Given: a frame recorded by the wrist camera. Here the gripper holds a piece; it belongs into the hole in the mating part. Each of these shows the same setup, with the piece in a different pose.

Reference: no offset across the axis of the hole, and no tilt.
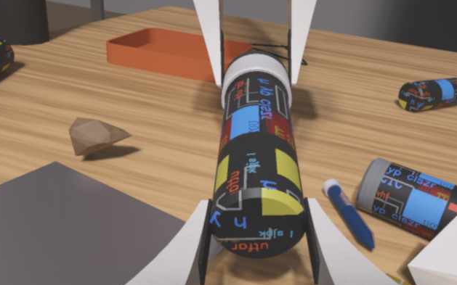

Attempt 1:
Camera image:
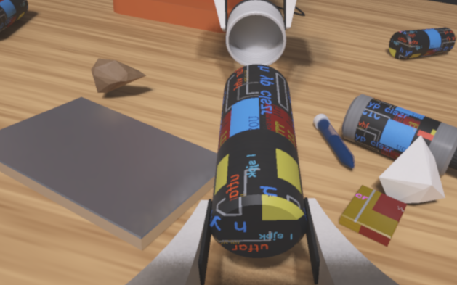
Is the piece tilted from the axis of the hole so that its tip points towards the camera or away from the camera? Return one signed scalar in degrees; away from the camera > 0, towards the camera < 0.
0

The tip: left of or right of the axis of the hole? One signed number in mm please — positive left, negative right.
0
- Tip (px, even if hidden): (256, 91)
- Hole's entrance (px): (256, 41)
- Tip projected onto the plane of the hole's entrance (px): (255, 41)

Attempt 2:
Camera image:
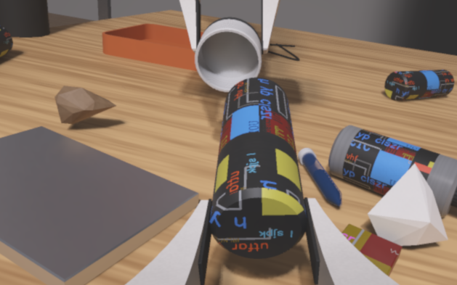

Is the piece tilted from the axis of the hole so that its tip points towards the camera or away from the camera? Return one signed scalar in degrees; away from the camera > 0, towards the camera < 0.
-2

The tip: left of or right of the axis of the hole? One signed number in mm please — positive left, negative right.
-16
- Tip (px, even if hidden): (256, 104)
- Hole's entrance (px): (228, 62)
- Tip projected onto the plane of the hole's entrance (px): (257, 84)

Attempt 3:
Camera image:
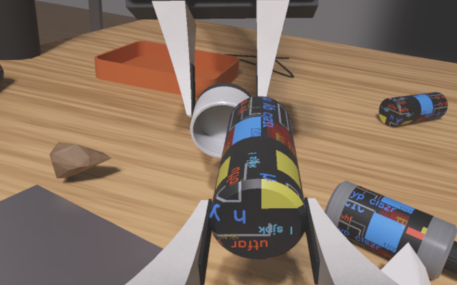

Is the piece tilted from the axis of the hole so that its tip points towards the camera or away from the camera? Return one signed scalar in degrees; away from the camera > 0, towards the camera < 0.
8

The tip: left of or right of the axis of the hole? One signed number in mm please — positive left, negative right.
-18
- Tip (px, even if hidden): (259, 124)
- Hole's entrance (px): (223, 131)
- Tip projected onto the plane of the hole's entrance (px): (259, 118)

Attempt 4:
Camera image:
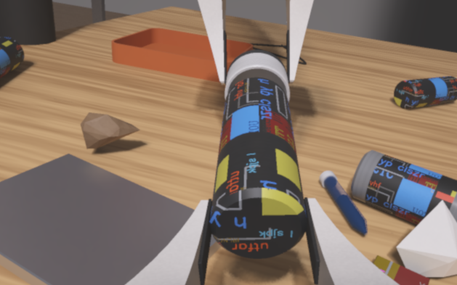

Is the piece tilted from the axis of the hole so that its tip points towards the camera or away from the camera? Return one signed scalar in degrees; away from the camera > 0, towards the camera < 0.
0

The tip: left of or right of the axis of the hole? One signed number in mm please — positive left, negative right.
0
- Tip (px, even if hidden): (256, 104)
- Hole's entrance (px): (257, 96)
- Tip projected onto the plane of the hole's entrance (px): (256, 87)

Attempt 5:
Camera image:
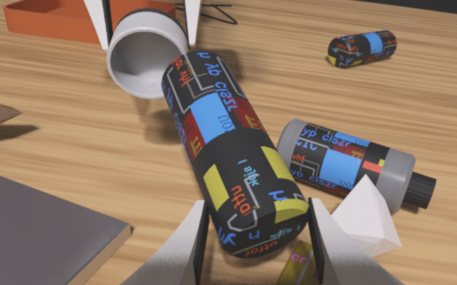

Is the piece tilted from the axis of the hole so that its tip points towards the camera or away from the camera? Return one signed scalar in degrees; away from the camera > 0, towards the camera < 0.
-7

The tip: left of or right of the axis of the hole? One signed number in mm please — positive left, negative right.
-20
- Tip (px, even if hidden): (195, 77)
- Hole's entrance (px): (148, 65)
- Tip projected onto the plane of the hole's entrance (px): (194, 71)

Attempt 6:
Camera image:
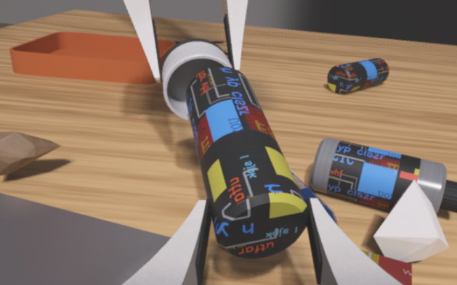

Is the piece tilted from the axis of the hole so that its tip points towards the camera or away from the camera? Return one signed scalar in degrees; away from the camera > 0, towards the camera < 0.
-6

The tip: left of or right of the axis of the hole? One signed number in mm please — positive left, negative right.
-7
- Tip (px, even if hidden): (218, 93)
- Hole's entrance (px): (201, 90)
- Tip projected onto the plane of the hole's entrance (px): (217, 92)
